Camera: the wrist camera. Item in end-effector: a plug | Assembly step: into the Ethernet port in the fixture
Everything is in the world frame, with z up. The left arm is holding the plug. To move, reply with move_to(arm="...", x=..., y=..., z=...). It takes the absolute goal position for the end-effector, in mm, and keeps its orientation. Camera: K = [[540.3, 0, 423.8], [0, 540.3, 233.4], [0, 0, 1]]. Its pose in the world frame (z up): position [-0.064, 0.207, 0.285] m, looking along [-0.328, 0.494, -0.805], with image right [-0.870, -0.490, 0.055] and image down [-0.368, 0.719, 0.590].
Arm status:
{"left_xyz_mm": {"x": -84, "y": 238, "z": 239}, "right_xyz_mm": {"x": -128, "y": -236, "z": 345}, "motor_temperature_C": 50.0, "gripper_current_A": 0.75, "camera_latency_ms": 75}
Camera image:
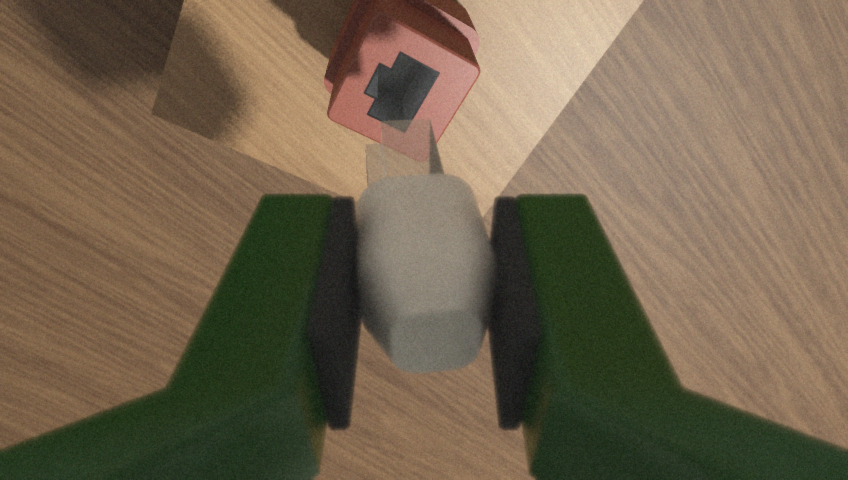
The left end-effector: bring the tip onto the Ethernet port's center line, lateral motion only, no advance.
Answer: move_to(arm="left", x=-84, y=238, z=239)

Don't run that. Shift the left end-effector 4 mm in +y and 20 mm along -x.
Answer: move_to(arm="left", x=-104, y=242, z=239)
